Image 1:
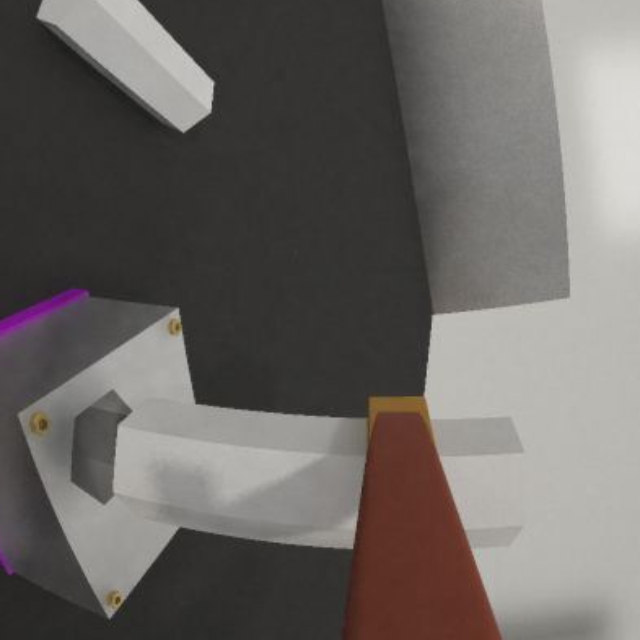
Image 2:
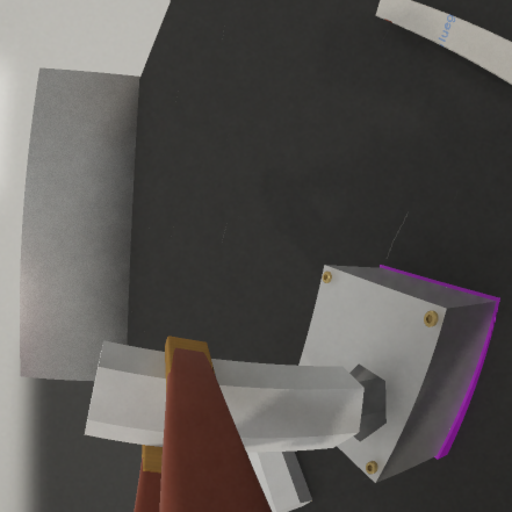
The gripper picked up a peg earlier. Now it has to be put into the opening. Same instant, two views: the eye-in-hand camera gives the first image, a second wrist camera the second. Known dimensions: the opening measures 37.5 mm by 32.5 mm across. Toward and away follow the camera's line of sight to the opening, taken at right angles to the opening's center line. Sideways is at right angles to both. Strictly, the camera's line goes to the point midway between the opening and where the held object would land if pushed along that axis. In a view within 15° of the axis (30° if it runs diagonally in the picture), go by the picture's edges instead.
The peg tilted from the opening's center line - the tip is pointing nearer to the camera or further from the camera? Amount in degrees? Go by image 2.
Nearer, 4°
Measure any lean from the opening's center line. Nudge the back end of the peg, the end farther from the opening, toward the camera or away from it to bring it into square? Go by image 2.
Toward the camera
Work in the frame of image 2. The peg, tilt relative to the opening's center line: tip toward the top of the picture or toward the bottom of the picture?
Down
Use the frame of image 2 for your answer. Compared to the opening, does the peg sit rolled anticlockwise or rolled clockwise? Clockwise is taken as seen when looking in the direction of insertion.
Clockwise
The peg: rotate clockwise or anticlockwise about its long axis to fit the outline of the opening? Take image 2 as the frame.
Anticlockwise
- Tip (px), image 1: (142, 457)
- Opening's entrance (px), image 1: (107, 448)
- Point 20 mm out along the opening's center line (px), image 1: (162, 463)
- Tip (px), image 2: (338, 407)
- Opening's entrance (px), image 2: (360, 403)
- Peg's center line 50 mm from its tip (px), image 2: (231, 407)
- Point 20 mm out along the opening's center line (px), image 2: (326, 410)
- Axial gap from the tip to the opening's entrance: 12.8 mm
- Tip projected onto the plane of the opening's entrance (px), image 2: (360, 403)
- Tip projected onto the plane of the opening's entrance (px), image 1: (107, 447)
